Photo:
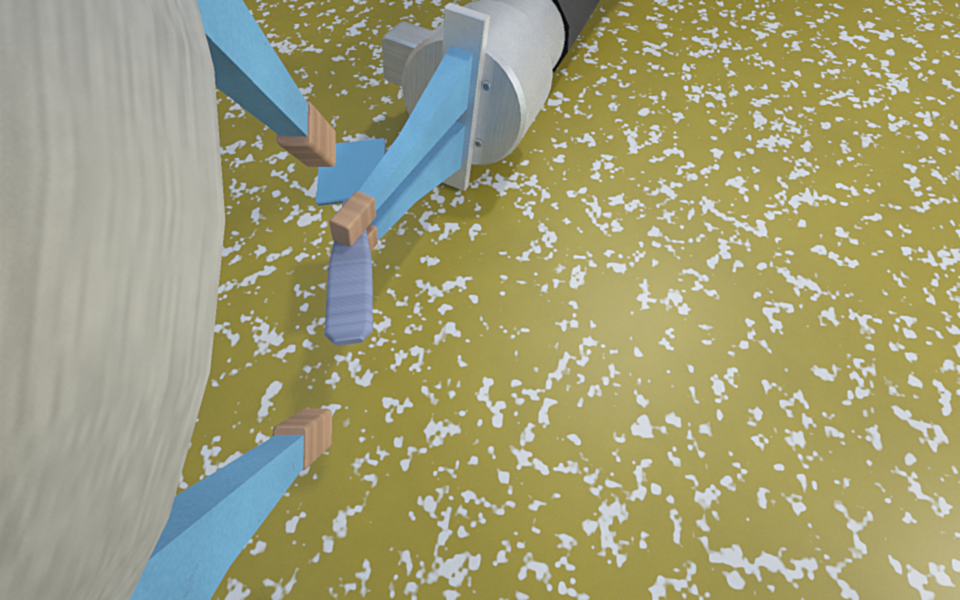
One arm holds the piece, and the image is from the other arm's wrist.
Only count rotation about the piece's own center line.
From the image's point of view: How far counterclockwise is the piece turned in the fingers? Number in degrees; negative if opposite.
8.7
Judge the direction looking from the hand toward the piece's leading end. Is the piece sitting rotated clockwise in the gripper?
yes
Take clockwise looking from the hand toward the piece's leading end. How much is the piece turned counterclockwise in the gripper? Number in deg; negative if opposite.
-8.7
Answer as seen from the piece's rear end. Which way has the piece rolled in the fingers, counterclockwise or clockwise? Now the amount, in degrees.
8.7 degrees clockwise
